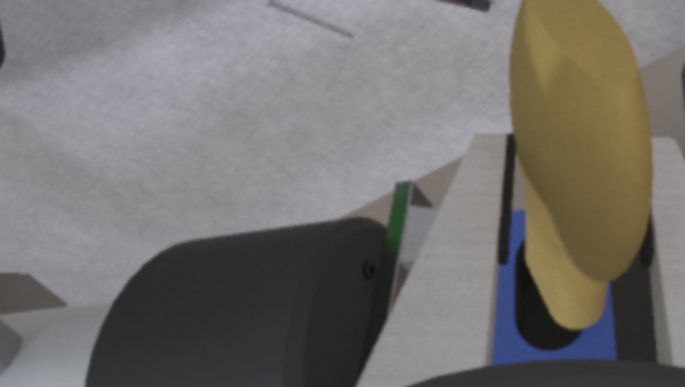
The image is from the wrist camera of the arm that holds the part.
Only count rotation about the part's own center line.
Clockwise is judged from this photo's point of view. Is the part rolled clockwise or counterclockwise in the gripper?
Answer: counterclockwise

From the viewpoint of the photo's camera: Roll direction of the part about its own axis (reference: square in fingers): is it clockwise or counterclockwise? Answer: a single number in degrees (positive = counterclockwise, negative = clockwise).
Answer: 25

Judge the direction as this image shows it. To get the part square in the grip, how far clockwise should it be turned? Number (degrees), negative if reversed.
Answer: 25
